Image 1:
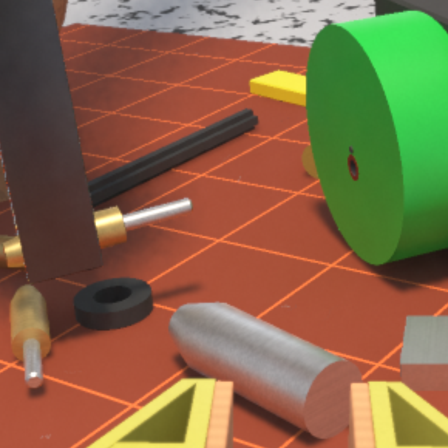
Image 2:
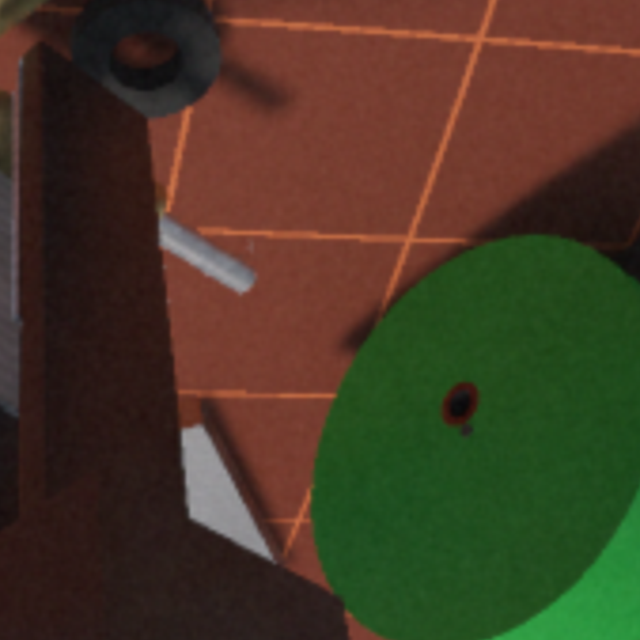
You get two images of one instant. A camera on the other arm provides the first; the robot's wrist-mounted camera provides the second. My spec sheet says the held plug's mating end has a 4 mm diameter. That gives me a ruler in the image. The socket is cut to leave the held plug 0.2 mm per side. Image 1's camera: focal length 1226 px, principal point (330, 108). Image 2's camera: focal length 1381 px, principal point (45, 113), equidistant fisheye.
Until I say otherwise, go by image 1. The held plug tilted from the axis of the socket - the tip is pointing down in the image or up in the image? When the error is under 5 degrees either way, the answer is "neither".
neither
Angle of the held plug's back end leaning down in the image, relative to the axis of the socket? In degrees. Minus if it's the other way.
3
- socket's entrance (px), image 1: (353, 167)
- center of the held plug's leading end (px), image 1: (191, 205)
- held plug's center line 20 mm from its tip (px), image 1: (113, 226)
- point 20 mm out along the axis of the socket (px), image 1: (281, 183)
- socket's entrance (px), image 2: (460, 404)
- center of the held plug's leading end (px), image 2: (248, 280)
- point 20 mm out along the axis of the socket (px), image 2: (372, 354)
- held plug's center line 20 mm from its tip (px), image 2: (131, 208)
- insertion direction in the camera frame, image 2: [0.78, 0.47, 0.41]
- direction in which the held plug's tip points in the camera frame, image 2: [0.78, 0.50, 0.37]
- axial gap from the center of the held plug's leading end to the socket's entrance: 44.1 mm
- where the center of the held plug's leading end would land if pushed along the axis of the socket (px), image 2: (458, 401)
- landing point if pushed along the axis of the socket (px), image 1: (353, 169)
